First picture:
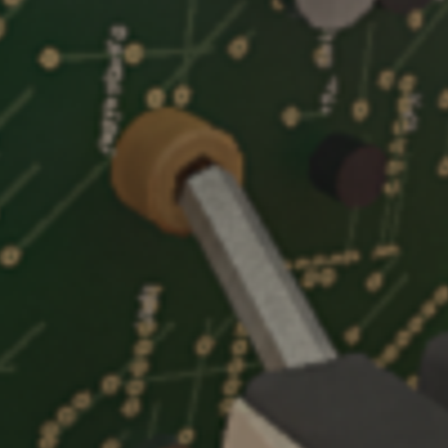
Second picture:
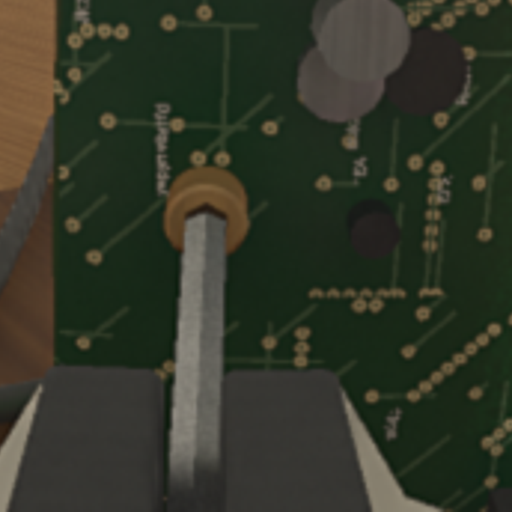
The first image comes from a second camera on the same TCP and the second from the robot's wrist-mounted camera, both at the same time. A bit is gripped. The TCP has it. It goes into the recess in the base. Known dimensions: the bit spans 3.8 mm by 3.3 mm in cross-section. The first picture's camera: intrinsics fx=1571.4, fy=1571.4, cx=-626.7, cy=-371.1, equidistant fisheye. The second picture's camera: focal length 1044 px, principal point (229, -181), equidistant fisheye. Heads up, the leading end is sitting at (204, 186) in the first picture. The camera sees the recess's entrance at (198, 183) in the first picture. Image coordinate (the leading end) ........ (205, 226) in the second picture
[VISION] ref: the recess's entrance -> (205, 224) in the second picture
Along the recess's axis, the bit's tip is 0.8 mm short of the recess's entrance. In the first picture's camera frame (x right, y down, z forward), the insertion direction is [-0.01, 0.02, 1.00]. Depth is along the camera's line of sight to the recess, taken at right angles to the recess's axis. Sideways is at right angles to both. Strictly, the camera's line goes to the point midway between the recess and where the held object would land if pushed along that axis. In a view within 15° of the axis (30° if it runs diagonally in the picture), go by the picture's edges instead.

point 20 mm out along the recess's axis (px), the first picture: (375, 293)
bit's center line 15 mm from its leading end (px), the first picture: (299, 360)
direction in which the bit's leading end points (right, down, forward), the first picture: [0.02, -0.39, 0.92]
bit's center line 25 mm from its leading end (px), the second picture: (194, 478)
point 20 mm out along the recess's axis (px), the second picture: (201, 327)
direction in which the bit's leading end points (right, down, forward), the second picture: [0.02, -0.39, 0.92]
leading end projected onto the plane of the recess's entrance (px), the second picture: (206, 223)
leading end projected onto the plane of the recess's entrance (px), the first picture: (198, 182)
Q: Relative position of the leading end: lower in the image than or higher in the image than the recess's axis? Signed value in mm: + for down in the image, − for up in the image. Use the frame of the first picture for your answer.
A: -0.1
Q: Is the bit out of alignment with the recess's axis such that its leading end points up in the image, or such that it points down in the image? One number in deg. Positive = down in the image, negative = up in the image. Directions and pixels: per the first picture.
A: -21
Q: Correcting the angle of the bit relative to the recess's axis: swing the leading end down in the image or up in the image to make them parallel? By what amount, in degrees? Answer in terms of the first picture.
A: down, 21 deg
